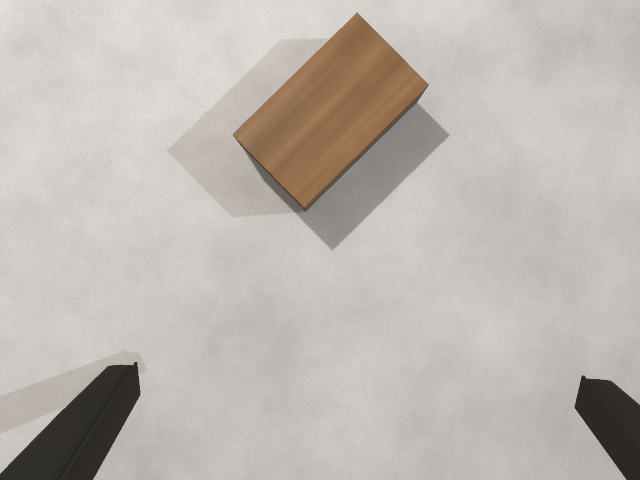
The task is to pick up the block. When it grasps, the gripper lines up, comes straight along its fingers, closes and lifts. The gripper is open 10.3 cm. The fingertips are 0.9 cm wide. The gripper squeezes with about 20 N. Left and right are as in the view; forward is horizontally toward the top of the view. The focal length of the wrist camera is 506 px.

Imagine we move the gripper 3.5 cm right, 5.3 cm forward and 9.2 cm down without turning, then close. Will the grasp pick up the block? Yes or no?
No
